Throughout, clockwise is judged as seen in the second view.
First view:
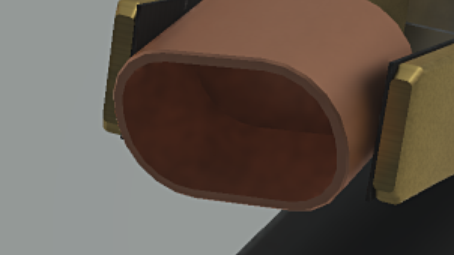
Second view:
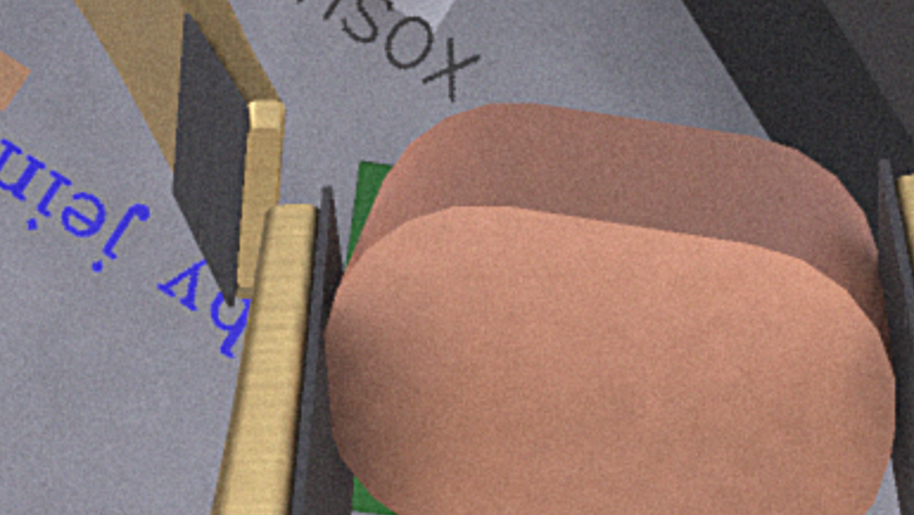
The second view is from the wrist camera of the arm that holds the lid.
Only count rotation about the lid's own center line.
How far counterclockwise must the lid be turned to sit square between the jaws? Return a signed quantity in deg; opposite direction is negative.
+10.7
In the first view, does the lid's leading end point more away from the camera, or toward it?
toward
